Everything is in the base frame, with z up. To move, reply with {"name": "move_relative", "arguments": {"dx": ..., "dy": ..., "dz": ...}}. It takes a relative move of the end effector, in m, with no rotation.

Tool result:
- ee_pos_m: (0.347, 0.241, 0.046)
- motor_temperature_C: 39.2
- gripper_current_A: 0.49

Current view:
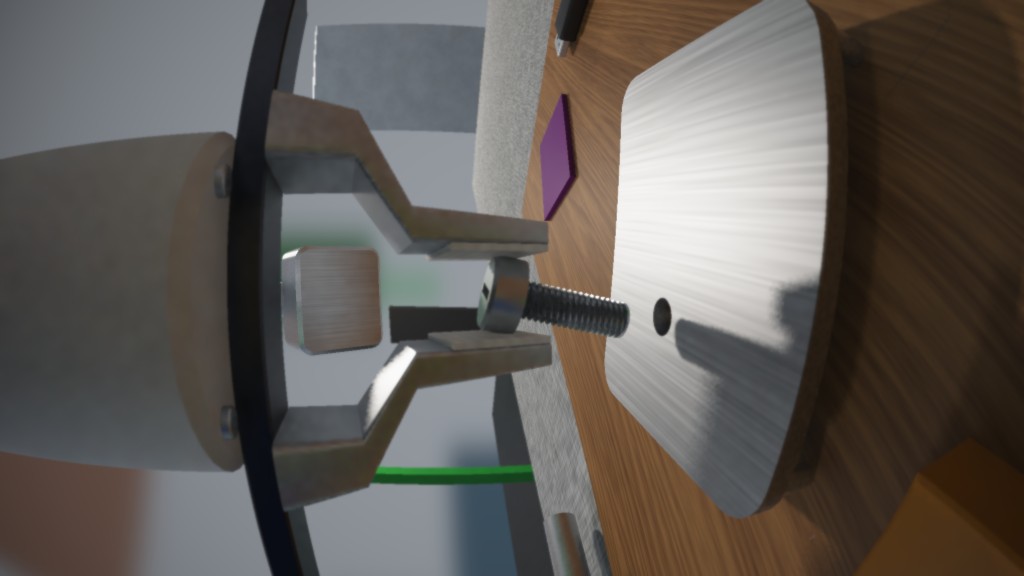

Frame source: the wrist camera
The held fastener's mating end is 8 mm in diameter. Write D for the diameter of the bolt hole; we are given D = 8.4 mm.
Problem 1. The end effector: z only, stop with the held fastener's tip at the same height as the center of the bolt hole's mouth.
{"name": "move_relative", "arguments": {"dx": 0.000, "dy": 0.000, "dz": -0.008}}
